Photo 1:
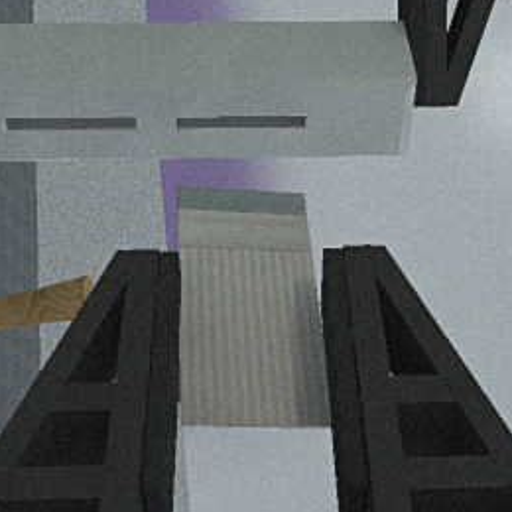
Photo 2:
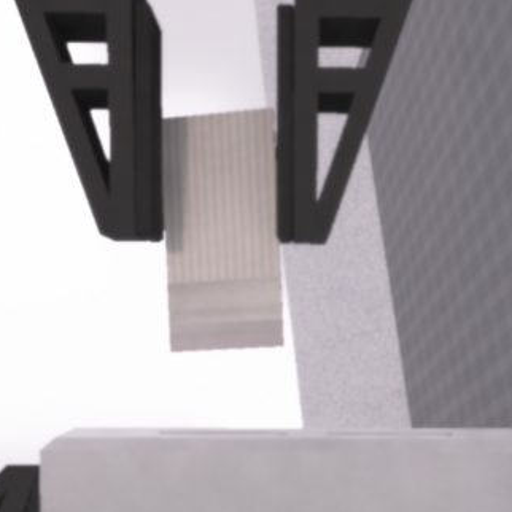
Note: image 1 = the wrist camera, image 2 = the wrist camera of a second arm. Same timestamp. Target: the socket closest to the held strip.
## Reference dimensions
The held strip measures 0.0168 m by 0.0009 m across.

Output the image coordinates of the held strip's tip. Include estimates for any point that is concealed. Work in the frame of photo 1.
(241, 191)

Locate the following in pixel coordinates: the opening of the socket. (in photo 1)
(241, 123)

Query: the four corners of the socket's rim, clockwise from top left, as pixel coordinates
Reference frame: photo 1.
(176, 118), (306, 117), (305, 128), (177, 129)

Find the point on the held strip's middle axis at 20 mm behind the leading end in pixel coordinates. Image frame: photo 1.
(250, 317)

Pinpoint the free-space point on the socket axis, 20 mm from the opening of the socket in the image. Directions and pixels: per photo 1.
(242, 223)

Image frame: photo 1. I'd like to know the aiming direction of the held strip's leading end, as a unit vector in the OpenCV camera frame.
[-0.08, -0.68, 0.73]

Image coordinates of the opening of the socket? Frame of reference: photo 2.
(224, 432)

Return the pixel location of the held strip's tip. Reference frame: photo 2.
(226, 350)

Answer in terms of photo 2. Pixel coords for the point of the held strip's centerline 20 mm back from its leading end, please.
(220, 211)

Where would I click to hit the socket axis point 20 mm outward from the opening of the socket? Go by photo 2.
(224, 291)

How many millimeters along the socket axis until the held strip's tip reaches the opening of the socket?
12 mm

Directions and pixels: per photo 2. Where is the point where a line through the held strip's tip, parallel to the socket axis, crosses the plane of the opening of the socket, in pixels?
(226, 430)

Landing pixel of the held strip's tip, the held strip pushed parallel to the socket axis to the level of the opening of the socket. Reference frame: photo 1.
(240, 135)

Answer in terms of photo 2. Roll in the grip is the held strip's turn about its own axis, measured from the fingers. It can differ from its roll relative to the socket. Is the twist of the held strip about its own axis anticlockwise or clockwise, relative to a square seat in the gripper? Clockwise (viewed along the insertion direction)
Clockwise

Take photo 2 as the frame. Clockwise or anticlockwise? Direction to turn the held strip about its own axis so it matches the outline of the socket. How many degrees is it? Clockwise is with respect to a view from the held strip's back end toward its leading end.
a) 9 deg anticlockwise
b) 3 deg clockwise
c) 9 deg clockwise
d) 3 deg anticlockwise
a

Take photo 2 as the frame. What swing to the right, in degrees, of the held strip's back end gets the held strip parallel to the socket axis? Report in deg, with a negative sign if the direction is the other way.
2

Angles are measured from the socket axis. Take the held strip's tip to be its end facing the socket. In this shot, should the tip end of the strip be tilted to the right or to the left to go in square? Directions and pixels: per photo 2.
It should be tilted to the left.

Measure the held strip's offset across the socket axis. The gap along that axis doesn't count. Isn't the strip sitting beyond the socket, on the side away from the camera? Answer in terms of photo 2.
Yes

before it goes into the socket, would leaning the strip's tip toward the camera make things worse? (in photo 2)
yes

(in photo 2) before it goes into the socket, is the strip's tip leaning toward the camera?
yes

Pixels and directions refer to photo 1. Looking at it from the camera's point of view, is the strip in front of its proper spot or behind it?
behind

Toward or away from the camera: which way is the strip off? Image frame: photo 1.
Away from the camera
